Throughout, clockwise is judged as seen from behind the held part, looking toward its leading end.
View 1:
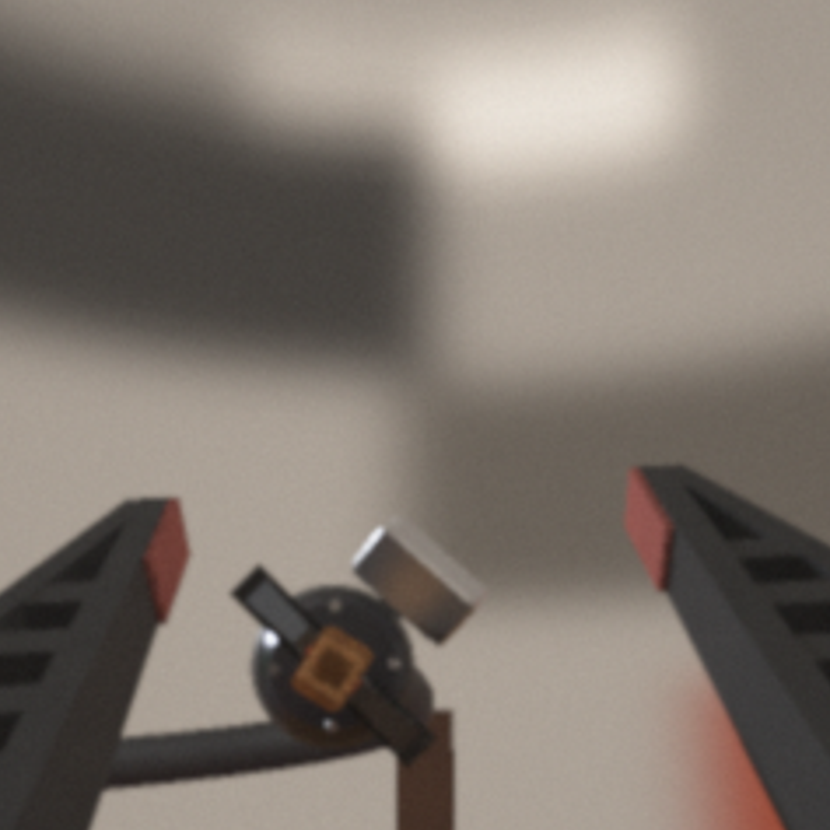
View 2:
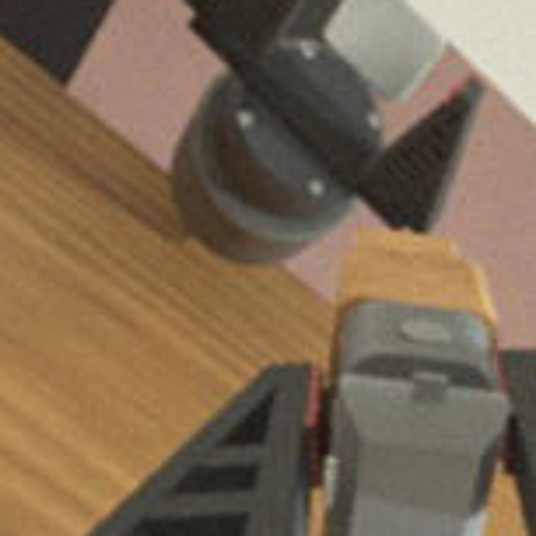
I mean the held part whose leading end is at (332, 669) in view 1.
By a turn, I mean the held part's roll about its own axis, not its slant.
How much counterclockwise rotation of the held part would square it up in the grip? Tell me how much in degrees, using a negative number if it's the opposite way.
12

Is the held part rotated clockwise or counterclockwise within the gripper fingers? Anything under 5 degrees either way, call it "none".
clockwise

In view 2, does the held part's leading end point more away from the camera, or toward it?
away
